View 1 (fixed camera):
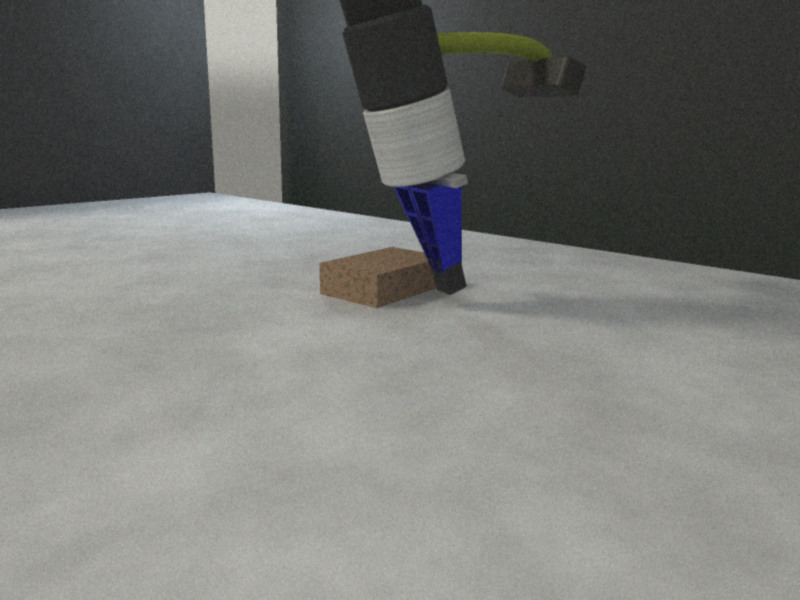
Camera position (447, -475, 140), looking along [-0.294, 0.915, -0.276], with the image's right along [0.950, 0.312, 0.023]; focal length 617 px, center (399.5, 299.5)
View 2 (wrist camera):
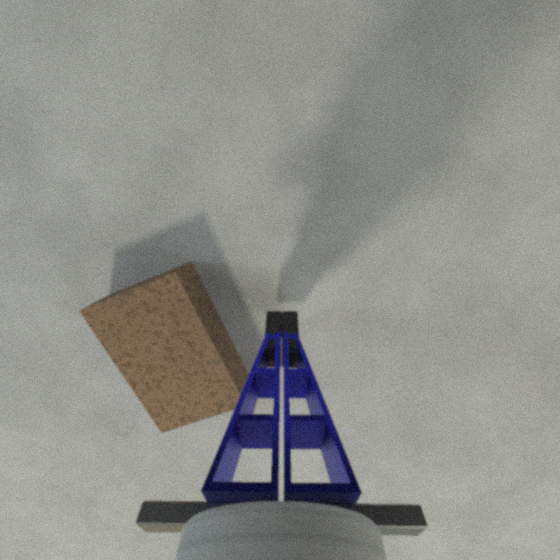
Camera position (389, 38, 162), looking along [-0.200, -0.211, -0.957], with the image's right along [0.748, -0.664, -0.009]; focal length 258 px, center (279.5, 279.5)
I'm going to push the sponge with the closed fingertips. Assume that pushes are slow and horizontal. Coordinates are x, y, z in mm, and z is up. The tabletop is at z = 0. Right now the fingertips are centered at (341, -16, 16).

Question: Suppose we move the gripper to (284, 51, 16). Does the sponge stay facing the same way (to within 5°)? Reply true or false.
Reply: false
